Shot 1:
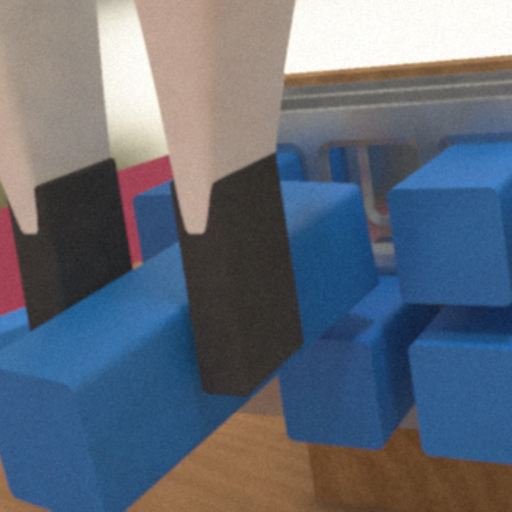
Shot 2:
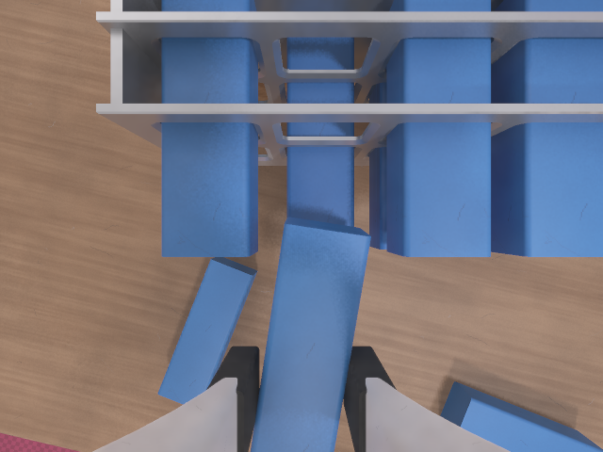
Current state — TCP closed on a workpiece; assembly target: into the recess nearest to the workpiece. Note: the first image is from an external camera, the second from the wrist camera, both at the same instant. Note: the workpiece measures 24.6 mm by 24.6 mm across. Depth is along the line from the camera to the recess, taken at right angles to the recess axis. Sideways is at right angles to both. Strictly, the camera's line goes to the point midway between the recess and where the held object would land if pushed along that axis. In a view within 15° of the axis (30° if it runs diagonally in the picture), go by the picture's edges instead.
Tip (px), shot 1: (325, 233)
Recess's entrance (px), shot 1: (374, 196)
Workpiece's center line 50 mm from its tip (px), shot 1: (167, 350)
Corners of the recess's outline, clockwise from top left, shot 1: (322, 148), (414, 144), (428, 246), (336, 246)
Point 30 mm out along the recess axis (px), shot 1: (319, 236)
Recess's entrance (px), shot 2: (324, 134)
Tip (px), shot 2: (325, 225)
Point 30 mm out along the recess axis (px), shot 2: (324, 233)
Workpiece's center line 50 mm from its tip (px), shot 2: (301, 380)
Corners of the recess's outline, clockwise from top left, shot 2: (278, 124), (374, 124), (360, 143), (283, 143)
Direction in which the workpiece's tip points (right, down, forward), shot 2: [0.15, -0.98, -0.10]
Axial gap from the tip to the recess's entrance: 0.0278 m
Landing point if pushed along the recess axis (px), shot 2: (325, 135)
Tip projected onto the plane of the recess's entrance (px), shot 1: (376, 196)
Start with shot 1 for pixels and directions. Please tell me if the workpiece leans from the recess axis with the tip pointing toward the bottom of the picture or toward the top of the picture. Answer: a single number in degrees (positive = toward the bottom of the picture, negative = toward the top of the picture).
-1
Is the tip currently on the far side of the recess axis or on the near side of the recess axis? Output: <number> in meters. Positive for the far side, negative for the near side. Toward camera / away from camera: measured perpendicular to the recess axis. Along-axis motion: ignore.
-0.0005
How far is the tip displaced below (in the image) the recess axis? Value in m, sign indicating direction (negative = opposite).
0.0003
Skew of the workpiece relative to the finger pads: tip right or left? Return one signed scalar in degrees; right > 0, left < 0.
9
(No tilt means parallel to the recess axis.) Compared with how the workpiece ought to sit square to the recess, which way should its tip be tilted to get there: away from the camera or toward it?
Away from the camera
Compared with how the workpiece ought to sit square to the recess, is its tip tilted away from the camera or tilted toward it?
Toward it
